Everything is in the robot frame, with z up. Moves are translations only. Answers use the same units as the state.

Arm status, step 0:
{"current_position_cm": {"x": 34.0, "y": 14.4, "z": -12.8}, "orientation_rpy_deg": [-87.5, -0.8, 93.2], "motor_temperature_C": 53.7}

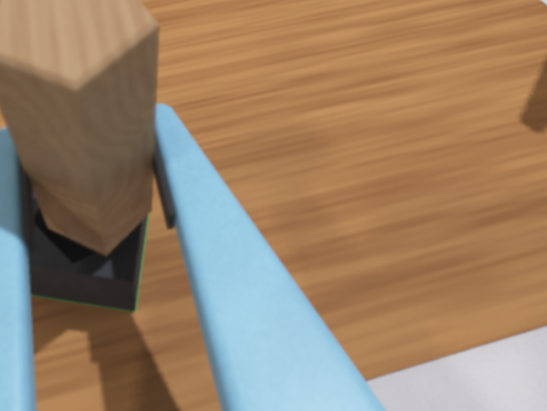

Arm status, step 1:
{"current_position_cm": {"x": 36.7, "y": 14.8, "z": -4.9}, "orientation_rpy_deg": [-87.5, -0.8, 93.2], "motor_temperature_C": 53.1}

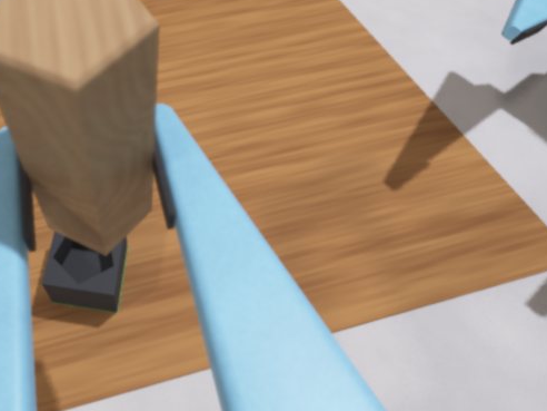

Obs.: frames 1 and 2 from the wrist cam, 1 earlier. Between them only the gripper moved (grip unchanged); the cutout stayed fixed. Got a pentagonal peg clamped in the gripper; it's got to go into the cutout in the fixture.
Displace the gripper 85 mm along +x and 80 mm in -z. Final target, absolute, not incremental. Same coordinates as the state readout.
{"x": 45.2, "y": 14.8, "z": -12.9}
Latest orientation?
[-87.5, -0.8, 93.2]
